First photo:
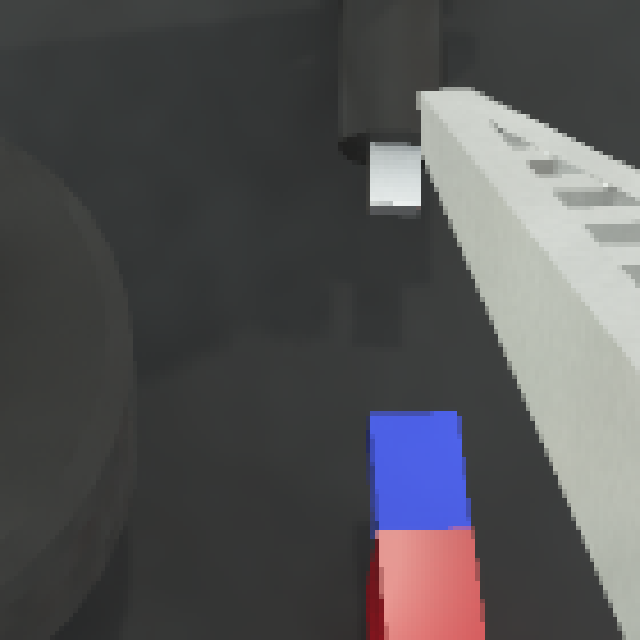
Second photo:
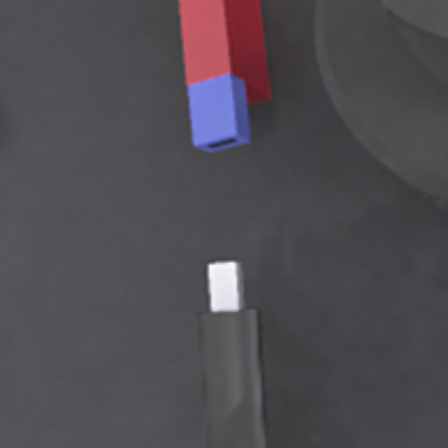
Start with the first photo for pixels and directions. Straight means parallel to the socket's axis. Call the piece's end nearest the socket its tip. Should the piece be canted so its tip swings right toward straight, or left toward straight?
Right
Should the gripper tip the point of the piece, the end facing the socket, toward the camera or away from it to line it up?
Away from it
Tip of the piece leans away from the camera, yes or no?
No
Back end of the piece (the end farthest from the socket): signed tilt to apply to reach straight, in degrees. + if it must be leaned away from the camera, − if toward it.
-5.5°
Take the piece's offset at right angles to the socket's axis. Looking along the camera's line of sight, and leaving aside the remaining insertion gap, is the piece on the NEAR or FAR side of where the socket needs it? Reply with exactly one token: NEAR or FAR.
NEAR
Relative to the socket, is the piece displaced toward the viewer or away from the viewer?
Toward the viewer
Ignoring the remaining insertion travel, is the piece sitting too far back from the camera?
No.
